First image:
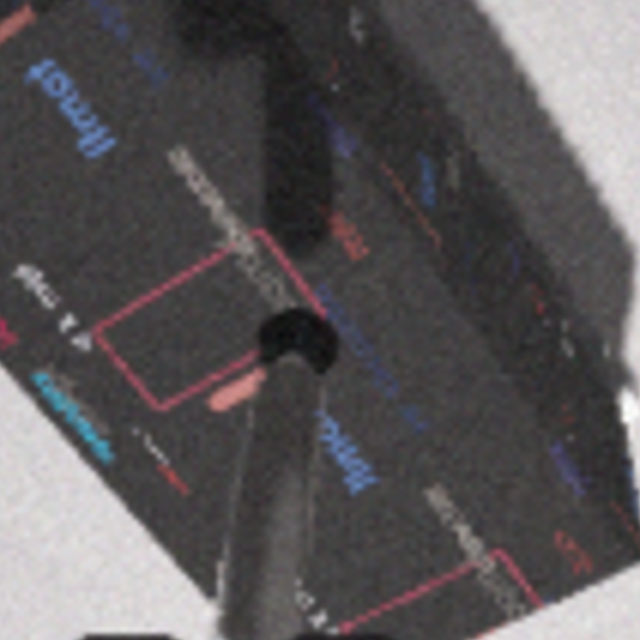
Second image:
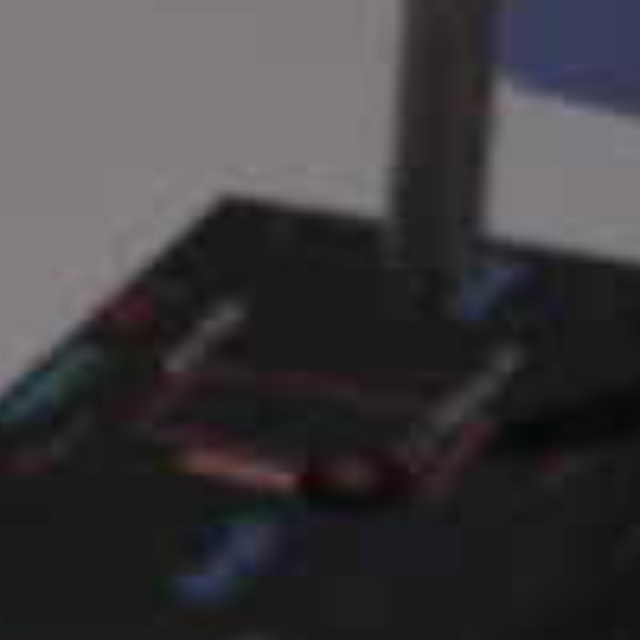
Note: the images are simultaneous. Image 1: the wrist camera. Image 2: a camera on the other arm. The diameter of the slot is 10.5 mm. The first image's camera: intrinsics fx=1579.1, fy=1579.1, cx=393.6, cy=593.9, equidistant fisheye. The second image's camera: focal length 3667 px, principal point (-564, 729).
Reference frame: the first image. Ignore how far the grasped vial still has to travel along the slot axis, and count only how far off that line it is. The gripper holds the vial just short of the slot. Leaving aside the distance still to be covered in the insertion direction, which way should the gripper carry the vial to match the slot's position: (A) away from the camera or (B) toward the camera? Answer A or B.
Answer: A
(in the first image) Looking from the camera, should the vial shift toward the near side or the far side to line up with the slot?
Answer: Far side
